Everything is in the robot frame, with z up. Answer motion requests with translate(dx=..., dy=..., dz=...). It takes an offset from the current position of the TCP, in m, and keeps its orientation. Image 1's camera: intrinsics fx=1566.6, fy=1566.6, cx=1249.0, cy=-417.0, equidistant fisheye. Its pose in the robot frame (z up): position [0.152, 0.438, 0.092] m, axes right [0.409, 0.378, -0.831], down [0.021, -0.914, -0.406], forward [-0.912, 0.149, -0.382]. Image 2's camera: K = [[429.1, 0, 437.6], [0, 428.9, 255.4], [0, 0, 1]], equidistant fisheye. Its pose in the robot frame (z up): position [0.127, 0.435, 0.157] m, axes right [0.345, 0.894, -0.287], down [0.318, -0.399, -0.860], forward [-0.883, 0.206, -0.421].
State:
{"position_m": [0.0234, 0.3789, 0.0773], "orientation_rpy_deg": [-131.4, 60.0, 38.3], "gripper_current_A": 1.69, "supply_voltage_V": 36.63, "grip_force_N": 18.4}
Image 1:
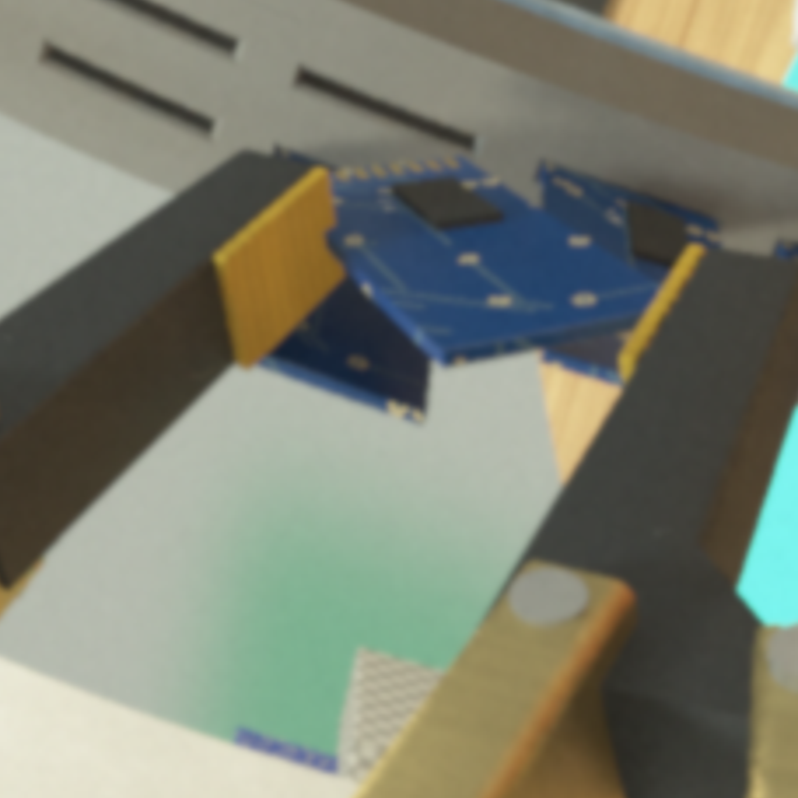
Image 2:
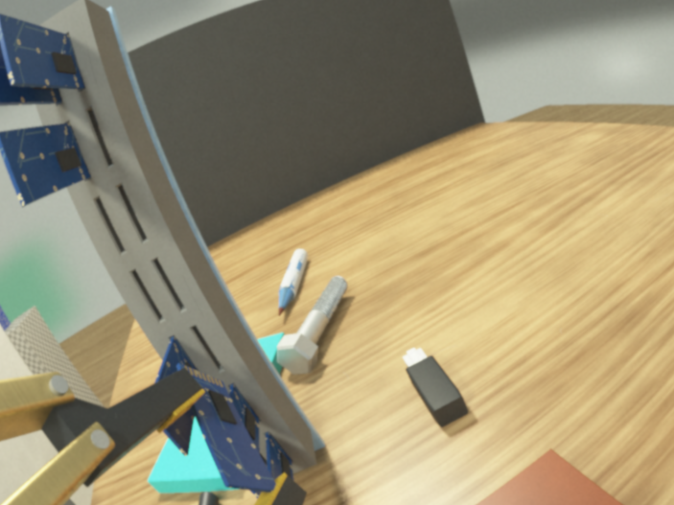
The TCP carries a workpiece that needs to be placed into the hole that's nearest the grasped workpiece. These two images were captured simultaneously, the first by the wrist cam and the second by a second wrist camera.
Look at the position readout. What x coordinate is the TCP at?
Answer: 0.0234 m
